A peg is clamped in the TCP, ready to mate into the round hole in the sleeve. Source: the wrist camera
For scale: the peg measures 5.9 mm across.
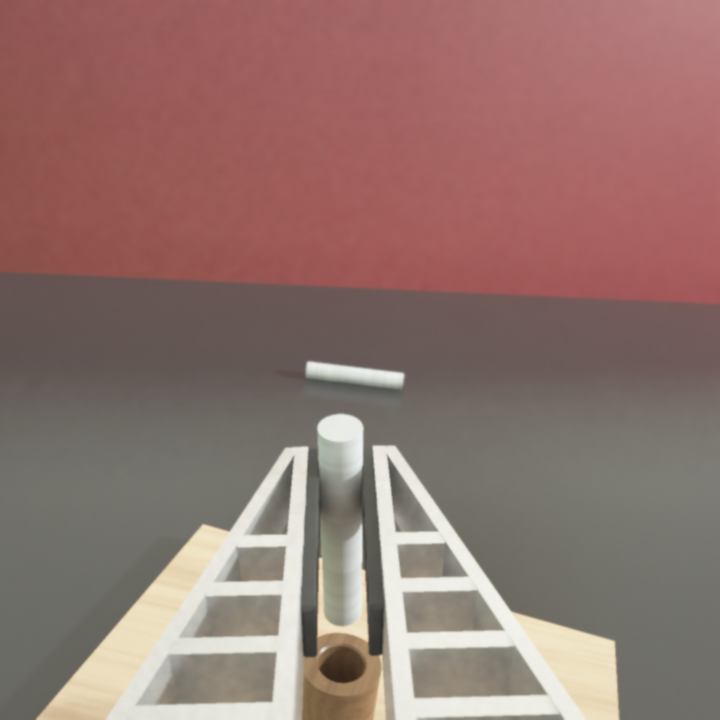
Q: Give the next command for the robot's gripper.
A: Tilt the peg's rear end 5 degrees to the right and 9 degrees away from the viewer, pivoting on its leading end. Move the peg 0.9 mm to the right and 3.9 mm toward the viewer. Then push it straight in.
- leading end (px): (342, 610)
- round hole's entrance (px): (341, 662)
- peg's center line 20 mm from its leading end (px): (341, 515)
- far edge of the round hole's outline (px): (343, 645)
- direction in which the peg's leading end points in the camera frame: [0.00, 0.86, 0.51]
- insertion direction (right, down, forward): [-0.11, 0.92, 0.38]
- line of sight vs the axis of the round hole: 45 degrees
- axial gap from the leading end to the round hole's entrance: 6.5 mm
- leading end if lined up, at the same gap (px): (345, 630)
